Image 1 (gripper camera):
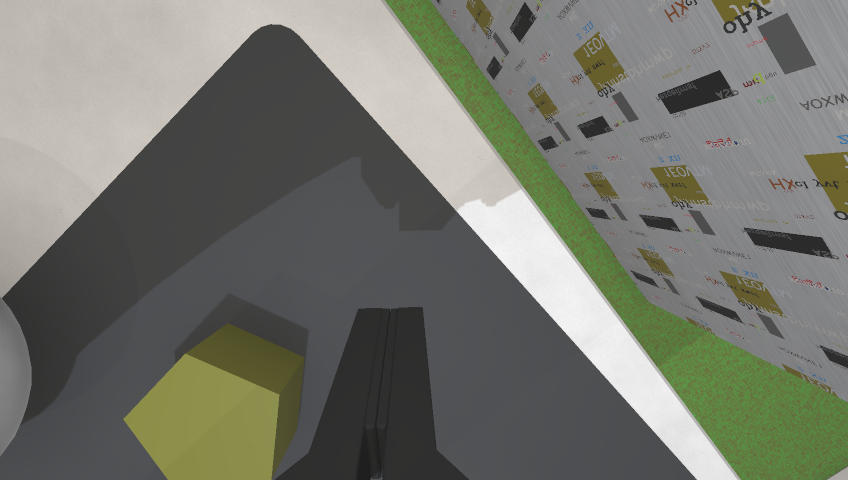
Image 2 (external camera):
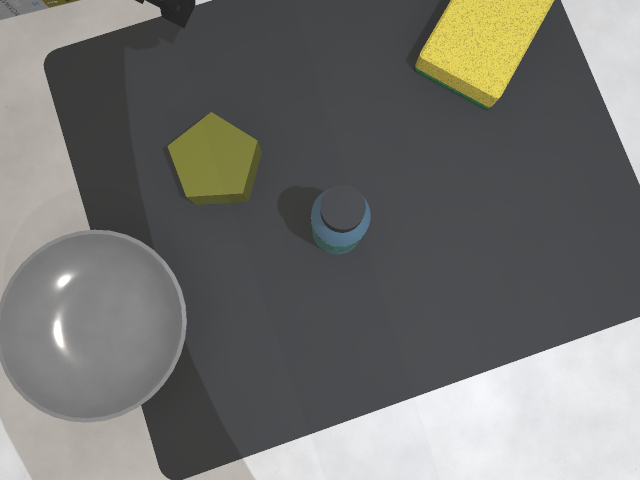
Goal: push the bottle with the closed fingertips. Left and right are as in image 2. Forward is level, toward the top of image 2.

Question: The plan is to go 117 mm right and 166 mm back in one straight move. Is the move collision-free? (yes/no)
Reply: no
